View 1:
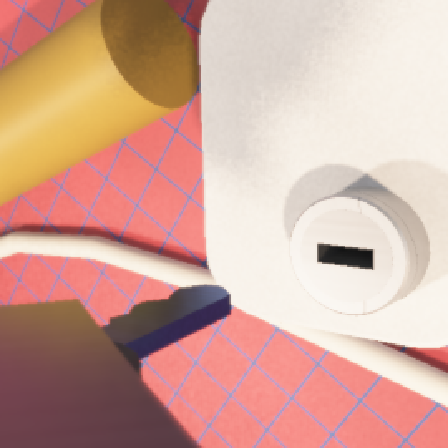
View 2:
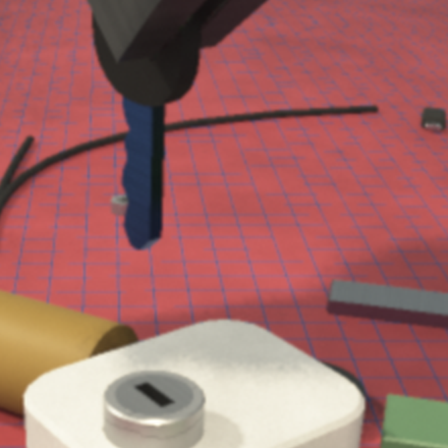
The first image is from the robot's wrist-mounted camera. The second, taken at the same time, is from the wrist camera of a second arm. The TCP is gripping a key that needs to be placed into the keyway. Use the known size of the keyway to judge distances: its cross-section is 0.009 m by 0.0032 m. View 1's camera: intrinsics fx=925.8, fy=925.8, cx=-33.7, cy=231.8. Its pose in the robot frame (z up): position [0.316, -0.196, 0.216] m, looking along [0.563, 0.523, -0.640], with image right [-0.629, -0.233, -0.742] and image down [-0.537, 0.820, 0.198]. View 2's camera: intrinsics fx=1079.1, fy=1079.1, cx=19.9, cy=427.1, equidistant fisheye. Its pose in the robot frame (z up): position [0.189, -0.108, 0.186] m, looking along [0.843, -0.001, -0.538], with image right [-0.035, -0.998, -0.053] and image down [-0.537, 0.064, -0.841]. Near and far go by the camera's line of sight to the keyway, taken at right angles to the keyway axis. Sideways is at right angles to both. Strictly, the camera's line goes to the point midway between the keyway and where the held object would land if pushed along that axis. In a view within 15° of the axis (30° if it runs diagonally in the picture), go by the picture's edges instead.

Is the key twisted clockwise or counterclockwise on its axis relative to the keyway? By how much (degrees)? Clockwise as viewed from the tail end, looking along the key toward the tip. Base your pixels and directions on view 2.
counterclockwise, 1°
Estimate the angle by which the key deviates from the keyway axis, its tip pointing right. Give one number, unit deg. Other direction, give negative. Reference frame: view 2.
-1
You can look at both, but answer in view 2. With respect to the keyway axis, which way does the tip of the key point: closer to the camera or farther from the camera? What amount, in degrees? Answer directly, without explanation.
farther, 2°
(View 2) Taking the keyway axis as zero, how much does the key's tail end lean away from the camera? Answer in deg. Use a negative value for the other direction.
-2
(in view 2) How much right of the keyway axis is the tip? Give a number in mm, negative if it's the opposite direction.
-2.5
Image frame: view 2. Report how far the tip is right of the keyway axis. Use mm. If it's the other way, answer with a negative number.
-2.5
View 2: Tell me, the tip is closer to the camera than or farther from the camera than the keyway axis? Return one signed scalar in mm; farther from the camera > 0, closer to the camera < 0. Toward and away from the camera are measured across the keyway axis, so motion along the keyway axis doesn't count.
3.8
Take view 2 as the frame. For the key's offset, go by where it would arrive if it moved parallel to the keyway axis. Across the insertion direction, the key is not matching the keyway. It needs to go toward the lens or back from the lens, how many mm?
Toward the lens, 3.8 mm.
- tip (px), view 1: [214, 294]
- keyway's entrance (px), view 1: [345, 256]
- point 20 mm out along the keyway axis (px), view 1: [275, 287]
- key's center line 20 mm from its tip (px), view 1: [127, 335]
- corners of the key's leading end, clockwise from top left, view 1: [205, 283], [222, 286], [223, 305], [206, 303]
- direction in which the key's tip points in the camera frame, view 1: [0.71, -0.20, 0.67]
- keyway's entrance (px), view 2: [154, 394]
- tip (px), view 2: [140, 246]
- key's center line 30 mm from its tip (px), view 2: [143, 81]
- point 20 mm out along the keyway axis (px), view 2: [155, 296]
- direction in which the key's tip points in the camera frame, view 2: [0.03, 0.82, 0.57]
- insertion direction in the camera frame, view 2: [0.05, 0.84, 0.54]
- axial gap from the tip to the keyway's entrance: 27.9 mm
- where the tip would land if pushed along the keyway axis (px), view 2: [140, 383]
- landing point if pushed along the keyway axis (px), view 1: [316, 251]
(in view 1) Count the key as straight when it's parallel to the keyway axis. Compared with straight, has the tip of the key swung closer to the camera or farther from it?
farther
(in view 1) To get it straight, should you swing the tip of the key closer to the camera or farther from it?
closer
